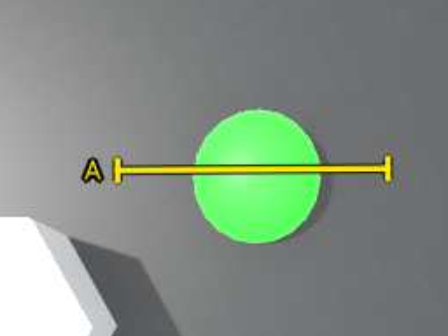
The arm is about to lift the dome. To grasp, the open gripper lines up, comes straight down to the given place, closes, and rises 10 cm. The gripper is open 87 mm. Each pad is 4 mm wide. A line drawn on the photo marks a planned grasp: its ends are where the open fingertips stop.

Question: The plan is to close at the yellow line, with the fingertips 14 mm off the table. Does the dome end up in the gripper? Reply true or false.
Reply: false
